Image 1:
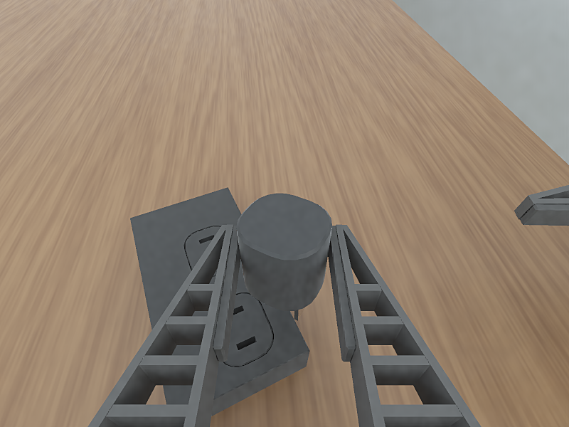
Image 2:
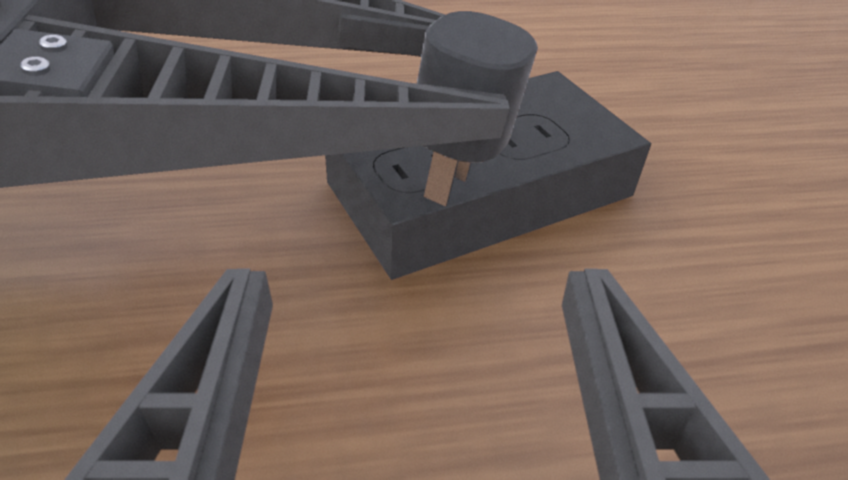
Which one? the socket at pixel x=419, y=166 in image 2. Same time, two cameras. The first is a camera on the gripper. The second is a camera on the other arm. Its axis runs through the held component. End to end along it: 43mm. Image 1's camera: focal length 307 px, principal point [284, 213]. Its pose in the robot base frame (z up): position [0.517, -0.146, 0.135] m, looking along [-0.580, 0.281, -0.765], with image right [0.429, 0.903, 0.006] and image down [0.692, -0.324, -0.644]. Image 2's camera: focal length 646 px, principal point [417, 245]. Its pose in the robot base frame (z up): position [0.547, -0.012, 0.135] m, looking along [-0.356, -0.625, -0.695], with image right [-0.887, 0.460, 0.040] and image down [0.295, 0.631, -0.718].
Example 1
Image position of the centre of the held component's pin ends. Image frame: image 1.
[284, 305]

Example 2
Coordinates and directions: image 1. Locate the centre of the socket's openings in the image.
[240, 326]

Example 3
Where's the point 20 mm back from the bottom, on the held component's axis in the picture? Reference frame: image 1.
[284, 272]

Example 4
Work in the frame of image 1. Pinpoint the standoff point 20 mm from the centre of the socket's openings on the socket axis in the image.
[233, 304]

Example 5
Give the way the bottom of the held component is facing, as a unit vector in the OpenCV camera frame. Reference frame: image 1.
[0.00, 0.73, 0.68]

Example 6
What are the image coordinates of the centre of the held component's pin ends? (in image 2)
[445, 188]

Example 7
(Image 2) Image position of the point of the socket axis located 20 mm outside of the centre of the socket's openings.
[423, 105]

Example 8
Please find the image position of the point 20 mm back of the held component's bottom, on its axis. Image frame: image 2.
[461, 125]

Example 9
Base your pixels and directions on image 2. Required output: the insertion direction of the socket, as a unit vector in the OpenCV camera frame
[-0.04, 0.72, 0.70]

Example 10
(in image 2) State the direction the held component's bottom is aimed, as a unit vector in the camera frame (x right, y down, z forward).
[-0.16, 0.72, 0.68]

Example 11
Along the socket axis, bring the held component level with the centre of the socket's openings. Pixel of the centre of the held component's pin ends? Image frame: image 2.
[444, 202]

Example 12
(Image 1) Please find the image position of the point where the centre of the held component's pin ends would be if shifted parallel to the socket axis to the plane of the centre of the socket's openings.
[284, 310]

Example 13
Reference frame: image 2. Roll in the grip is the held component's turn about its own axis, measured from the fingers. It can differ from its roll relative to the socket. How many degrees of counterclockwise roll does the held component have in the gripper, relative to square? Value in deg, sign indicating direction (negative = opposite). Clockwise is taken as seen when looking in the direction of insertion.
-29

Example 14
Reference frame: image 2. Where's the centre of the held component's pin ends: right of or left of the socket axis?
right

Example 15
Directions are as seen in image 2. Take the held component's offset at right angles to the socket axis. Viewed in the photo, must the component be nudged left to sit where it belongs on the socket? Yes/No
Yes

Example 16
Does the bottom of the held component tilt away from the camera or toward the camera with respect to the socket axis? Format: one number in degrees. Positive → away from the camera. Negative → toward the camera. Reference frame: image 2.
-1

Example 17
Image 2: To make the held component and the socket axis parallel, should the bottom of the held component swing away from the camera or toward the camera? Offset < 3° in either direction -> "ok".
ok

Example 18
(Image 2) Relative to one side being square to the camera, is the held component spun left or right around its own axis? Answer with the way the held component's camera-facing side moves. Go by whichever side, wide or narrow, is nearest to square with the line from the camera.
left

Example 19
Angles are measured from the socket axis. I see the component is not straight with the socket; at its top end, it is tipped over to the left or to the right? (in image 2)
It is tipped to the right.

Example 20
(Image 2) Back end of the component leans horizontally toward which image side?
Right

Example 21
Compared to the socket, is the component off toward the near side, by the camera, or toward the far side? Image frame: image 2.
Toward the near side, 15.6 mm.

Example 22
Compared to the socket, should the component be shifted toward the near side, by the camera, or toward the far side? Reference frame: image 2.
Toward the far side, 15.6 mm.

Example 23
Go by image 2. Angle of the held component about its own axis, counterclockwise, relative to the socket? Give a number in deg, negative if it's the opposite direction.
36
